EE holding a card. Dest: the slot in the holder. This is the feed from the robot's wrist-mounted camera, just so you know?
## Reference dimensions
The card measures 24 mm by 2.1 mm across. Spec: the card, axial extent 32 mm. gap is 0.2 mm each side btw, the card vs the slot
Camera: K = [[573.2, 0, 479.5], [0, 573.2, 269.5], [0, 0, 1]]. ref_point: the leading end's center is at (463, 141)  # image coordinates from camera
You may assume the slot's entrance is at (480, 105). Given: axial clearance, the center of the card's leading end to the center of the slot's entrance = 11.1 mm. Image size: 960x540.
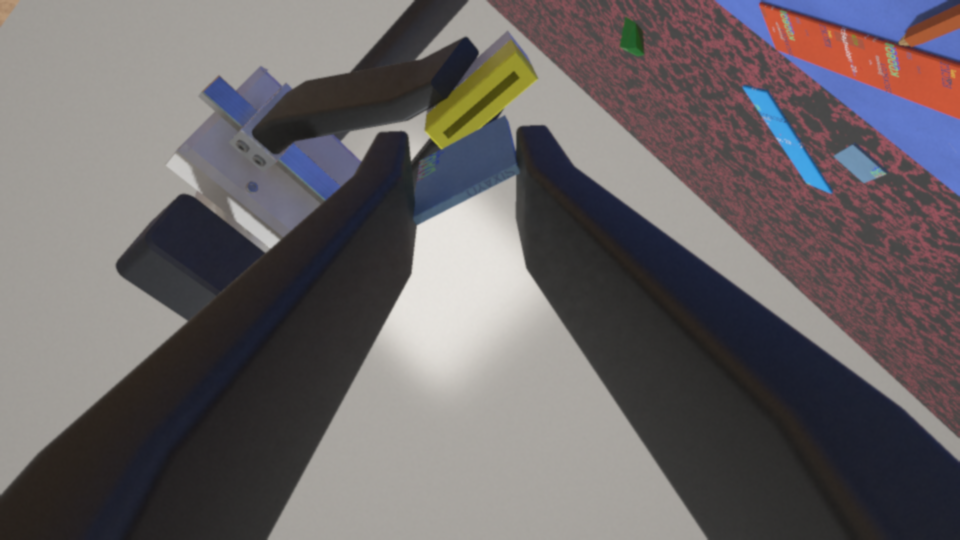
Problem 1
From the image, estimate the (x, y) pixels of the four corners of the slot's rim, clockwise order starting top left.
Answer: (442, 132), (514, 70), (520, 77), (448, 139)
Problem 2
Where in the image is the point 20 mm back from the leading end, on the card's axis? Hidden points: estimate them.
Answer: (464, 172)
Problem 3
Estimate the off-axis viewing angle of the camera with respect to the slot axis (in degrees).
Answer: 17
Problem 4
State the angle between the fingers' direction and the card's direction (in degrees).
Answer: 1
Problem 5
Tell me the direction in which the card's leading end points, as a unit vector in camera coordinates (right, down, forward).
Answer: [-0.03, -0.53, 0.85]
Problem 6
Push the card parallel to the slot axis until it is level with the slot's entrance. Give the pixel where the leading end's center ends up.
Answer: (462, 126)
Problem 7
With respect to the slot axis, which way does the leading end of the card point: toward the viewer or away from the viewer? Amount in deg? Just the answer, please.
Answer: 1 degree away
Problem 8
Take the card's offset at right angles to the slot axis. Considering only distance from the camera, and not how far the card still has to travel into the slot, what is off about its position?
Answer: It is too far from the camera
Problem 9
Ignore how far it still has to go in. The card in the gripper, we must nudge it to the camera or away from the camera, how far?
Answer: To the camera, 5.0 mm.
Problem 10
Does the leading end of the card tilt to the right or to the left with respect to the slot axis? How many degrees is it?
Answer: 0 degrees
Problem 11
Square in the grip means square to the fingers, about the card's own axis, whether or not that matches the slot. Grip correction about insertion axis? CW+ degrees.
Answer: +27°
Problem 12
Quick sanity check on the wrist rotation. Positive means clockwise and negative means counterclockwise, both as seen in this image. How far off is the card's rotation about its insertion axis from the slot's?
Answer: 12°
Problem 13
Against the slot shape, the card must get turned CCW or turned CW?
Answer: CCW
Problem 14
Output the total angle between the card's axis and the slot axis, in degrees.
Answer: 1
